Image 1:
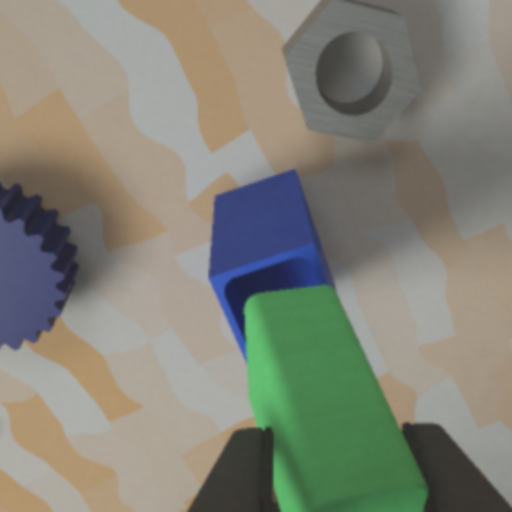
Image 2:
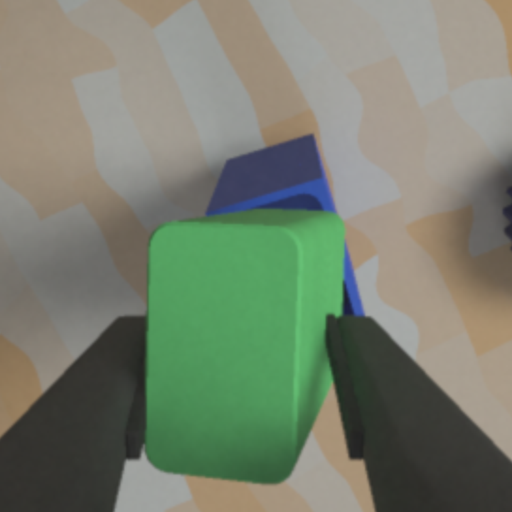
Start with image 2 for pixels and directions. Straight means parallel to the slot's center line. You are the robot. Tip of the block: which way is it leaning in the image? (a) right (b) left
a
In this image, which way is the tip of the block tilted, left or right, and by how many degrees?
Right, 9.5 degrees
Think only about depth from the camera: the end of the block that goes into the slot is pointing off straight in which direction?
Away from the camera
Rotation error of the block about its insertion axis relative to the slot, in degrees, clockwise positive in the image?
+17.9
